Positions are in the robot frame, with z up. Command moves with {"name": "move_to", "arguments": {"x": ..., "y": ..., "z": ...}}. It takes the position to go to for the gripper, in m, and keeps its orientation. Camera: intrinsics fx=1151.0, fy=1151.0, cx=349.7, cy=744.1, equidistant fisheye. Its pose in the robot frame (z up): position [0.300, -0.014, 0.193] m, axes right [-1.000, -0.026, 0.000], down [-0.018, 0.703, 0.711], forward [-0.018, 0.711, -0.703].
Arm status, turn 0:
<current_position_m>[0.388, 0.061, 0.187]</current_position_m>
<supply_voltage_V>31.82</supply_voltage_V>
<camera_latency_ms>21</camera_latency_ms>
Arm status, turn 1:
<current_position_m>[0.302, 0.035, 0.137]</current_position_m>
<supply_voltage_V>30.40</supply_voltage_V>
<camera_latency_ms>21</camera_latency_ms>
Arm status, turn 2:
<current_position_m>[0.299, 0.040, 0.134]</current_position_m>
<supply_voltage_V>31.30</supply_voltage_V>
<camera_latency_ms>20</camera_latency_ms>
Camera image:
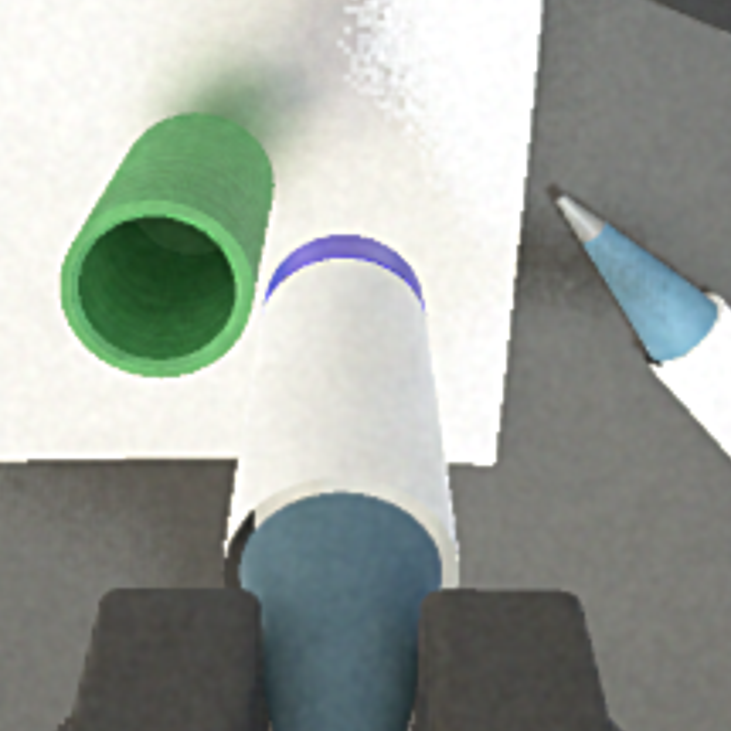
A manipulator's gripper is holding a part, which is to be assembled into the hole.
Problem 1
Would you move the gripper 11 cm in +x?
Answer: {"name": "move_to", "arguments": {"x": 0.409, "y": 0.040, "z": 0.134}}
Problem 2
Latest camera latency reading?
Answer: 20 ms
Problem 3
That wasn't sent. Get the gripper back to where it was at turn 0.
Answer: {"name": "move_to", "arguments": {"x": 0.388, "y": 0.061, "z": 0.187}}
